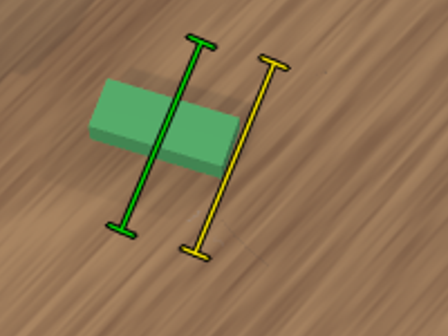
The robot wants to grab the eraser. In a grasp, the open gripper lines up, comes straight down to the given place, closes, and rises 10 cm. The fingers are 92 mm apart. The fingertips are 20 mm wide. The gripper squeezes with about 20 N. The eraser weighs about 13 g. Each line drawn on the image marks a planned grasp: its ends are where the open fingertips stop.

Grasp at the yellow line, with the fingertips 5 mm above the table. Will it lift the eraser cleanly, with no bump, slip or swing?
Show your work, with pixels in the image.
Open fingertips: [195, 253] and [274, 62]
Way in: clear.
The fingers overlap it by 7 mm from their tips.
Width at the pads: 22 mm
Once gripped, the pads press on it head-on.
Weight: about 13 g
Center of mass: [164, 128], 27 mm horizontally from the middle of where it's gripped
The pads can hold that.
Answer: Yes.
